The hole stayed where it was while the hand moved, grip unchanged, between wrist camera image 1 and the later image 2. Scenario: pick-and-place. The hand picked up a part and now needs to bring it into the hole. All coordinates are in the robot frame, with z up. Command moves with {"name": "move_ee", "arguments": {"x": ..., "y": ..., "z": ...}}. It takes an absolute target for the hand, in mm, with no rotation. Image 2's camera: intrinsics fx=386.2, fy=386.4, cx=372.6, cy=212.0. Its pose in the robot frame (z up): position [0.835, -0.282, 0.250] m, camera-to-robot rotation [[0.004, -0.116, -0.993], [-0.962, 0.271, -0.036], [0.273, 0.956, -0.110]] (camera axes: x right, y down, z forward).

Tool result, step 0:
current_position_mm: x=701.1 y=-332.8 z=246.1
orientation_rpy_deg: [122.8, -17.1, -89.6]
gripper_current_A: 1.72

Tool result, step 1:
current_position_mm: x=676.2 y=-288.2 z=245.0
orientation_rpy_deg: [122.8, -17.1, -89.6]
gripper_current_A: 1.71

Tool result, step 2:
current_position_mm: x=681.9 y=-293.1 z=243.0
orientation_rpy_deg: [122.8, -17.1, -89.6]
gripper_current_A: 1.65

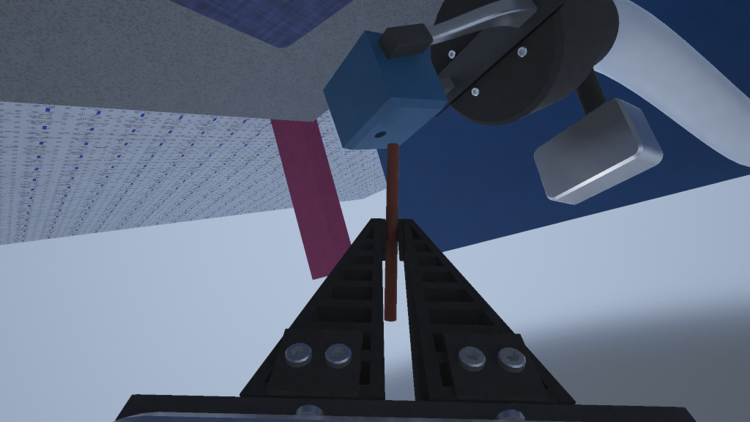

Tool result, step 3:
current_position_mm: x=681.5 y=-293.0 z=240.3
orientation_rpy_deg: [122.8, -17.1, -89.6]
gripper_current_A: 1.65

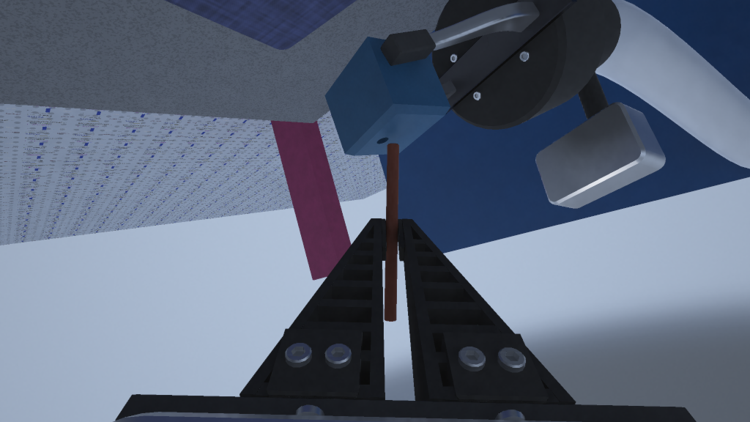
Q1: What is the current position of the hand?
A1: x=681.5 y=-293.0 z=240.3
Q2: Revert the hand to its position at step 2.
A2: {"name": "move_ee", "arguments": {"x": 681.9, "y": -293.1, "z": 243.0}}
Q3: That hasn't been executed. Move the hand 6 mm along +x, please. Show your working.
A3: Now at x=681.5 y=-293.0 z=240.3
Move by x=6.0 y=0.0 z=0.0
x: 681.5 + 6.0 = 687.5
y: -293.0 + 0.0 = -293.0
z: 240.3 + 0.0 = 240.3
Final answer: {"name": "move_ee", "arguments": {"x": 687.5, "y": -293.0, "z": 240.3}}
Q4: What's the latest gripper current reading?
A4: 1.65 A
